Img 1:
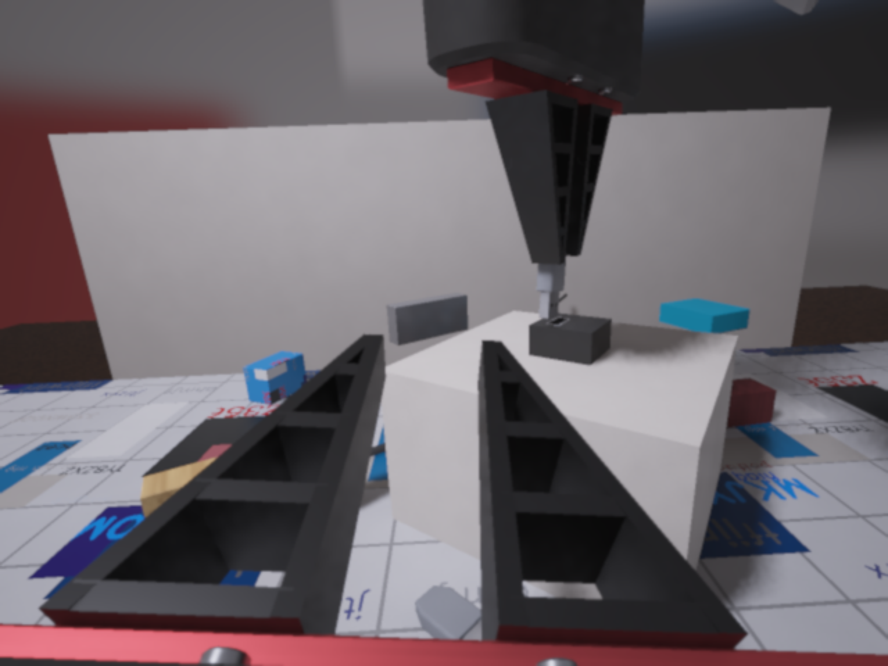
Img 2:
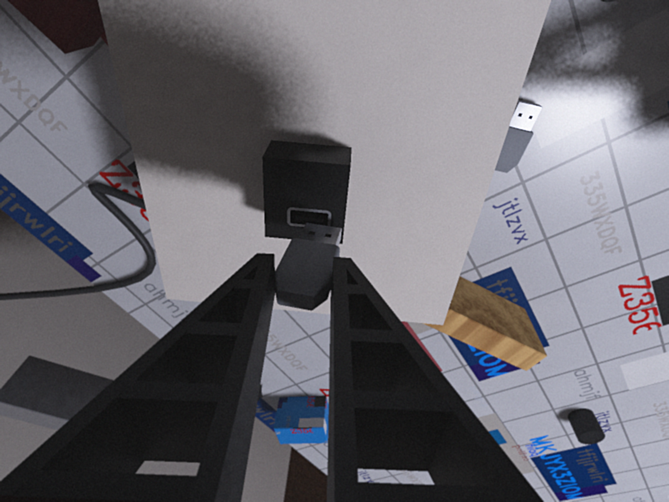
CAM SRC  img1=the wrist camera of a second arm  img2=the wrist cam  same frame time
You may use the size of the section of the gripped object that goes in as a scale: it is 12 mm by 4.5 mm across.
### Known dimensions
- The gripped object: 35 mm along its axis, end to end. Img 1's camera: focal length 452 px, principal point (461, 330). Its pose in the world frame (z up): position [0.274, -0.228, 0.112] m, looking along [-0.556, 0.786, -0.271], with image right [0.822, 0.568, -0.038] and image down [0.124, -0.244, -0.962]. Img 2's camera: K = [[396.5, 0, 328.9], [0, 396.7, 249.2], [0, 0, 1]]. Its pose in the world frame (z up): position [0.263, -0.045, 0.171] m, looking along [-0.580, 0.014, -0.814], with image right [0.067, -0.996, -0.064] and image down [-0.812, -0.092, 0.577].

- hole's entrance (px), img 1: (558, 321)
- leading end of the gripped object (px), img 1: (548, 317)
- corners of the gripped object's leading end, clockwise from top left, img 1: (538, 317), (549, 315), (558, 316), (547, 318)
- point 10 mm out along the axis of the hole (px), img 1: (558, 300)
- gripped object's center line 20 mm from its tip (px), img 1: (551, 273)
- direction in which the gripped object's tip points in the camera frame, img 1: [-0.04, 0.99, 0.16]
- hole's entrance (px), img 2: (309, 218)
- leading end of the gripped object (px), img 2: (323, 230)
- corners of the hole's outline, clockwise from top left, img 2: (290, 209), (328, 213), (327, 226), (289, 223)
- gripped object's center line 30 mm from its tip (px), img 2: (300, 288)
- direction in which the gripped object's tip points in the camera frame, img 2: [0.20, -0.56, 0.80]
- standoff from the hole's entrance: 2.9 mm
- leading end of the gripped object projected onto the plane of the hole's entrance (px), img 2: (324, 226)
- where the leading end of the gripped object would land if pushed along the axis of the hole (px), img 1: (548, 323)
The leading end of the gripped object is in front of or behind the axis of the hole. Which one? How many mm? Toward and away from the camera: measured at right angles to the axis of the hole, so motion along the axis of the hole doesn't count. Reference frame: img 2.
behind, 2.0 mm
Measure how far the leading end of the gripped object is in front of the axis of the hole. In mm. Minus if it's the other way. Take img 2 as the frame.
-2.0
